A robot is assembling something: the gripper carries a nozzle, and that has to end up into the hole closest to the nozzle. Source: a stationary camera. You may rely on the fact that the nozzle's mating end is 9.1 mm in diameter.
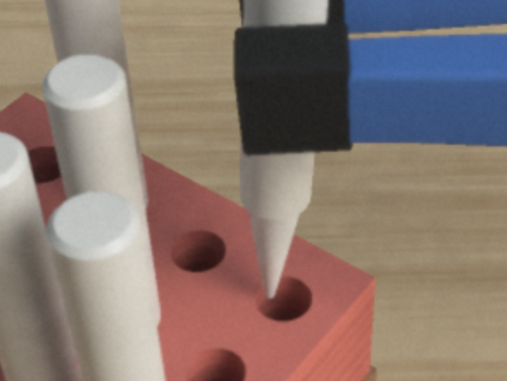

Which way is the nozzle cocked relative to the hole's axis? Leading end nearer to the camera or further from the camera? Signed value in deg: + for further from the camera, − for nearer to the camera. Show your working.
Leading end at (269, 294)
50 mm back along its center line: (281, 73)
If it were straight, that would be at (260, 75)
The difference has a component of 2.5 px further from the camera
At about 4.57 px/mm, that's 2.5 / 4.57 = 0.5 mm
Its top leans asin(0.5 / 50) = 1° that way, so its leading end points nearer to the camera
Answer: -1

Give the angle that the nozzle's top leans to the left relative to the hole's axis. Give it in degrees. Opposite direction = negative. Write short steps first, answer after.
Leading end at (269, 294)
50 mm back along its center line: (281, 73)
If it were straight, that would be at (260, 75)
The difference has a component of 21.5 px to the right
At about 6.96 px/mm, that's 21.5 / 6.96 = 3.1 mm
Its top leans asin(3.1 / 50) = 4° that way, so its leading end points to the left
Answer: -4
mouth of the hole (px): (283, 298)
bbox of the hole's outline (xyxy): [254, 276, 312, 321]
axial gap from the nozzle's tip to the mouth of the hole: 1.4 mm
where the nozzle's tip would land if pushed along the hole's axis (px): (269, 299)
